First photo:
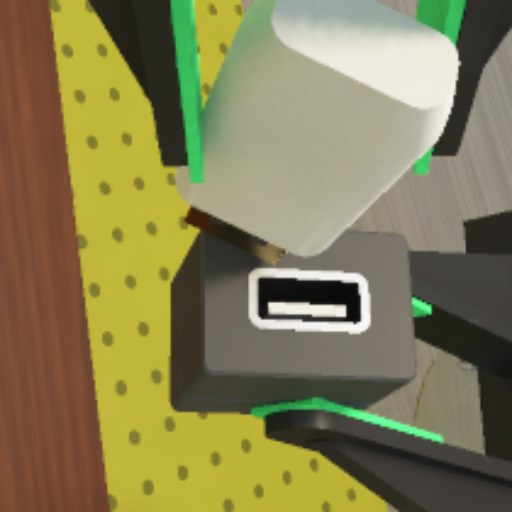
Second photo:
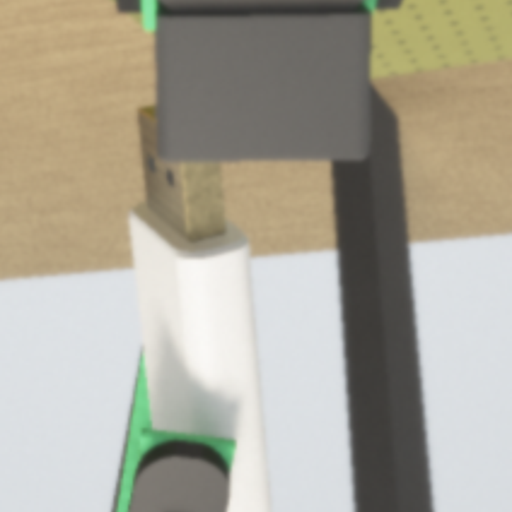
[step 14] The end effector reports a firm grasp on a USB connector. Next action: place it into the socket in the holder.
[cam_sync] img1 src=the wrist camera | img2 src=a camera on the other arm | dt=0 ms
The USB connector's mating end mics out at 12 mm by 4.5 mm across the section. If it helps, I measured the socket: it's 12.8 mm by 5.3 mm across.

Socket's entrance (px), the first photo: (309, 300)
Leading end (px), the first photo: (236, 227)
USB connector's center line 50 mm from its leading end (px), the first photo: (357, 52)
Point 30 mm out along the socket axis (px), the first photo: (396, 210)
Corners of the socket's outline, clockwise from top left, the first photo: (256, 276), (359, 282), (361, 324), (257, 319)
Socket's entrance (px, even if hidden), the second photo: (255, 122)
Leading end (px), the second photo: (175, 116)
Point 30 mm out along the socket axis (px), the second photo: (257, 403)
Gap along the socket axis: 0.17 cm
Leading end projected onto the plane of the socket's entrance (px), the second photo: (174, 100)
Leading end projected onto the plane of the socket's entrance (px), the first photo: (233, 232)
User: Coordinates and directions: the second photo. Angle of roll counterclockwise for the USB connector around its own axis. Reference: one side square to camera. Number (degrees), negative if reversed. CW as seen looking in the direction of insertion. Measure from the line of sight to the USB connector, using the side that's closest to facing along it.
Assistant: -21
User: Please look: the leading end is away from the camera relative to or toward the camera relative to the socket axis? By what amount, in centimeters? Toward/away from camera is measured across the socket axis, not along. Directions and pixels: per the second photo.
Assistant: Away, 0.90 cm
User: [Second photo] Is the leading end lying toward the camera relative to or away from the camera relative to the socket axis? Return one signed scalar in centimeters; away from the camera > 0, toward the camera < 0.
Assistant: 0.90
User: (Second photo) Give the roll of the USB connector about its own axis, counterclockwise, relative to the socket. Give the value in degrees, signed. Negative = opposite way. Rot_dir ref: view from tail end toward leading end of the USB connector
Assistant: -23
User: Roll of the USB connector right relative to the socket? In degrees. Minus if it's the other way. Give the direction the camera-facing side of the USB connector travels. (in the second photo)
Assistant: 23
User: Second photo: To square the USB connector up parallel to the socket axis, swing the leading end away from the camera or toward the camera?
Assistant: Away
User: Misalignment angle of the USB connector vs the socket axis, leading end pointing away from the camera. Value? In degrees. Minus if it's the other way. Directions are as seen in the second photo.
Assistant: -2
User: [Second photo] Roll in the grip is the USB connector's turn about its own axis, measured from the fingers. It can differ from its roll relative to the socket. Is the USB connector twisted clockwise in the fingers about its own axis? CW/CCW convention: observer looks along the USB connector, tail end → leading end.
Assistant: Yes
